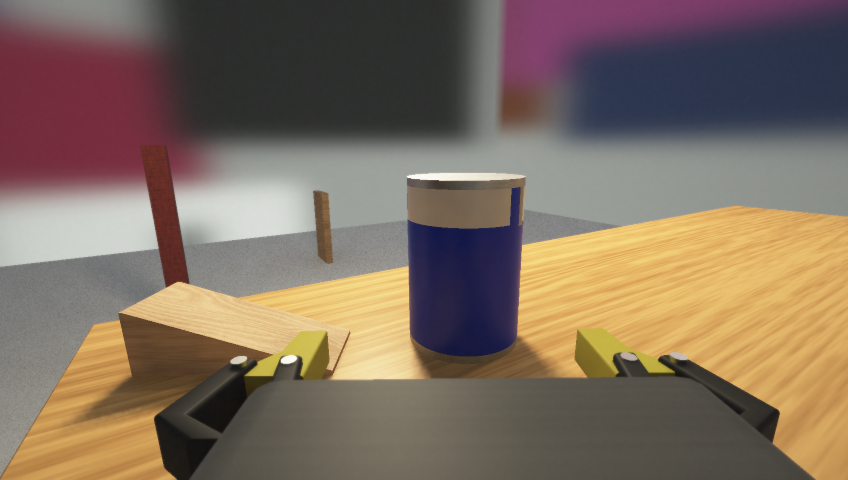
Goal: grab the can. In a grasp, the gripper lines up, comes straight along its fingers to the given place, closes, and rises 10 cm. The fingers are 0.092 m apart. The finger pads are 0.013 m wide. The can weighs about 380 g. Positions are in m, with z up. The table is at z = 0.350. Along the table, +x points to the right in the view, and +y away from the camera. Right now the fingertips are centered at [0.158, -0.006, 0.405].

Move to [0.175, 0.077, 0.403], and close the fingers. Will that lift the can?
No

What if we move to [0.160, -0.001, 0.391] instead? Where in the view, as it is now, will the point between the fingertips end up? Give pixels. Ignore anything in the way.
[456, 372]

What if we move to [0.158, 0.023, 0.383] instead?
[447, 357]

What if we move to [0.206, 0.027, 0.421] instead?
[555, 275]

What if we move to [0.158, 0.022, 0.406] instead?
[447, 311]
